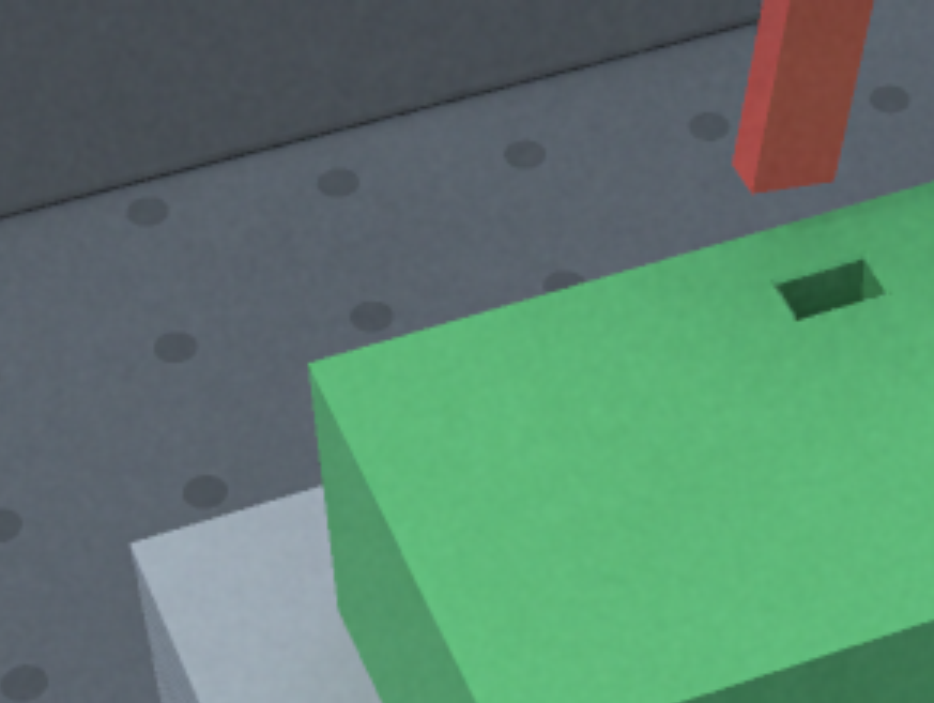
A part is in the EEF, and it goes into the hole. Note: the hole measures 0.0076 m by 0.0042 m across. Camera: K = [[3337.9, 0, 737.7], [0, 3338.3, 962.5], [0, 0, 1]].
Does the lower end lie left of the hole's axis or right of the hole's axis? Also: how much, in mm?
4.2 mm left
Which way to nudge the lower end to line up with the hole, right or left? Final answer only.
Right
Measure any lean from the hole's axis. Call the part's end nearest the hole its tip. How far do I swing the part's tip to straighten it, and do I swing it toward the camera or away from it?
6.0°, away from the camera
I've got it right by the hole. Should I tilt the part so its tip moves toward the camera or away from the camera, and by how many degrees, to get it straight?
Tip away from the camera, 6.0°
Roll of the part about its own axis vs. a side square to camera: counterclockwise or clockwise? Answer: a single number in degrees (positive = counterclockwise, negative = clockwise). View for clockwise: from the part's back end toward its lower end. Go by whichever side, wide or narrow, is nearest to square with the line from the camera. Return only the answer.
31.6
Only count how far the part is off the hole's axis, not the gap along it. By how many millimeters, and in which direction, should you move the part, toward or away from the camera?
8.0 mm toward the camera
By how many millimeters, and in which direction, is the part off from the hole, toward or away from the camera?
8.0 mm away from the camera
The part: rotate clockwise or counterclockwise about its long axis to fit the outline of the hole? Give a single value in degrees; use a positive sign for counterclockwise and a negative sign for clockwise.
0.0
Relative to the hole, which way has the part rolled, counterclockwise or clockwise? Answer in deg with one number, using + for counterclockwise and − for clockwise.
0.0
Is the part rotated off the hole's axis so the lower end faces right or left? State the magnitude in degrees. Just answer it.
7.6° left
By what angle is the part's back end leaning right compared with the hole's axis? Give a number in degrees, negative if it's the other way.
7.6
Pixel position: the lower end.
(783, 172)
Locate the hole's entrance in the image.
(831, 285)
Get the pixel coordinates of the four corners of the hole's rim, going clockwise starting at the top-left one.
(775, 281), (864, 255), (887, 290), (797, 317)
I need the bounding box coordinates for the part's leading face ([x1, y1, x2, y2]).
[732, 152, 834, 194]
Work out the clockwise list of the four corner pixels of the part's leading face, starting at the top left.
(732, 164), (814, 152), (834, 181), (751, 194)
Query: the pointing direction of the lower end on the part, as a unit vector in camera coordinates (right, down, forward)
[-0.16, 0.63, 0.76]
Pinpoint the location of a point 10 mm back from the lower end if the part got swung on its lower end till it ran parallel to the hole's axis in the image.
(787, 72)
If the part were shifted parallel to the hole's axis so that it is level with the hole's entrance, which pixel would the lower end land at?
(781, 211)
